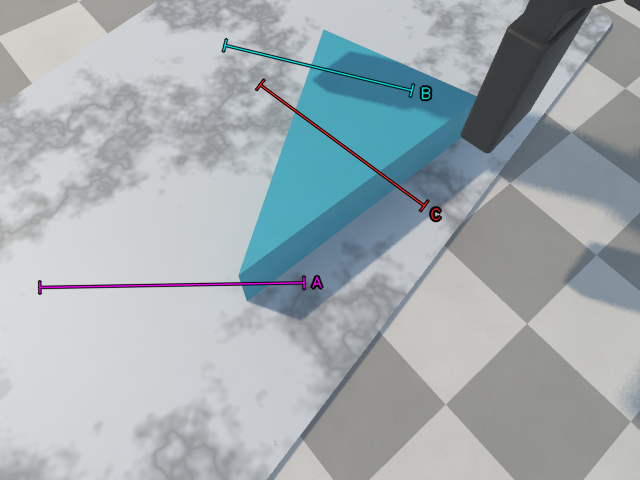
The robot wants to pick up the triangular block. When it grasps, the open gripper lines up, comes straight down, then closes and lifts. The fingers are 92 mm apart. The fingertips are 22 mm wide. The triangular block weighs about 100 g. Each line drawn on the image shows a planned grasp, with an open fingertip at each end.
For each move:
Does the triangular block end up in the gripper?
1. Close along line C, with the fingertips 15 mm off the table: Yes.
